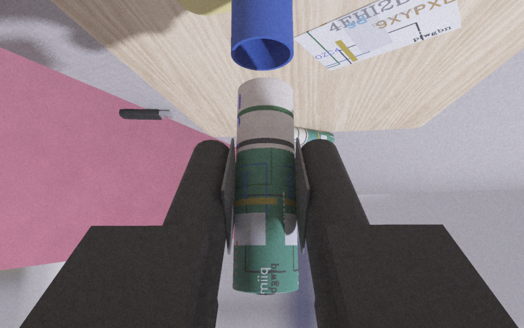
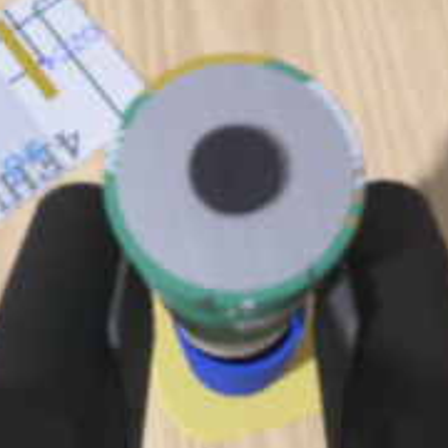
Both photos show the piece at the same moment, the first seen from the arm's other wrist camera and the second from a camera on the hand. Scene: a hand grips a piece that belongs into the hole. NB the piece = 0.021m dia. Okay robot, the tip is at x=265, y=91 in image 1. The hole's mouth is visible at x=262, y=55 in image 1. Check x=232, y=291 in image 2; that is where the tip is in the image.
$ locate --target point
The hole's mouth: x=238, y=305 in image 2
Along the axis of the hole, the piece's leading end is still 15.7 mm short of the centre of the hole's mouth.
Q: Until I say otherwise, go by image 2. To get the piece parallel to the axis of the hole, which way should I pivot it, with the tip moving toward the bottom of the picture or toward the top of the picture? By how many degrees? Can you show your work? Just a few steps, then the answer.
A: Tip at x=232, y=291
50 mm back along its center line: x=233, y=226
If it were straight, that would be at x=230, y=184
The difference has a component of 41.4 px toward the bottom of the picture
At about 9.18 px/mm, that's 41.4 / 9.18 = 4.5 mm
Its rear end leans asin(4.5 / 50) = 5° that way, so its tip points toward the top of the picture
So: down, 5 degrees

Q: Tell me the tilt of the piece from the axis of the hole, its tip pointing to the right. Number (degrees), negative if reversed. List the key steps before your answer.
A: Tip at x=232, y=291
50 mm back along its center line: x=233, y=226
If it were straight, that would be at x=230, y=184
The difference has a component of 3.0 px to the right
At about 9.71 px/mm, that's 3.0 / 9.71 = 0.3 mm
Its rear end leans asin(0.3 / 50) = 0° that way
So: 0
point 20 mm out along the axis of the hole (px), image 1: x=262, y=103
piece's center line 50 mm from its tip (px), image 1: x=265, y=224
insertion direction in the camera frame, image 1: [0.00, -0.98, 0.18]
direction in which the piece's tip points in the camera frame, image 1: [0.00, -0.96, 0.27]
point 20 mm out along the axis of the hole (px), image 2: x=238, y=279
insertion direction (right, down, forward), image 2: [0.01, 0.27, 0.96]
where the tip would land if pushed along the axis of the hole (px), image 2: x=232, y=311
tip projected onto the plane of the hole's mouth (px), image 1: x=265, y=53
